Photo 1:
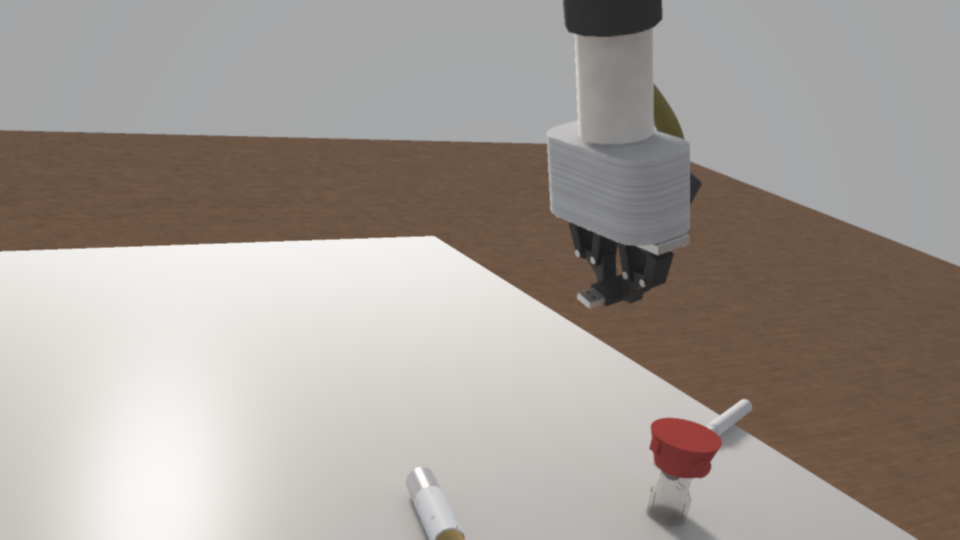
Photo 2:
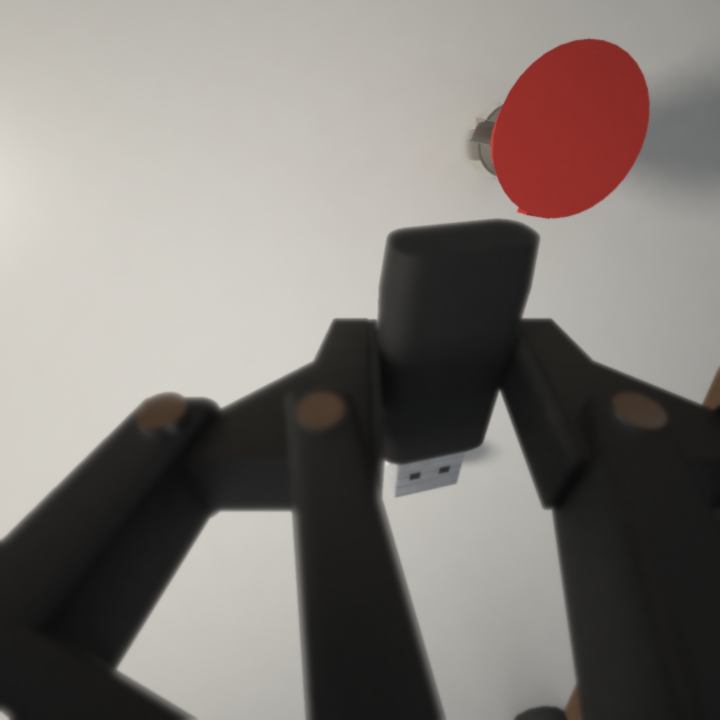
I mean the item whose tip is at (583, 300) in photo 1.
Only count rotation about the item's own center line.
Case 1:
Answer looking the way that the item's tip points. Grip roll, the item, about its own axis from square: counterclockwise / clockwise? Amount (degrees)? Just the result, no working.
counterclockwise, 13.9°

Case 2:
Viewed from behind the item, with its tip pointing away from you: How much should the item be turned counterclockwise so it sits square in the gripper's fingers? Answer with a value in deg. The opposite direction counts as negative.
-13.9

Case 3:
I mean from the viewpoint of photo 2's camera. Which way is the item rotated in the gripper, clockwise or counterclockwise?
counterclockwise
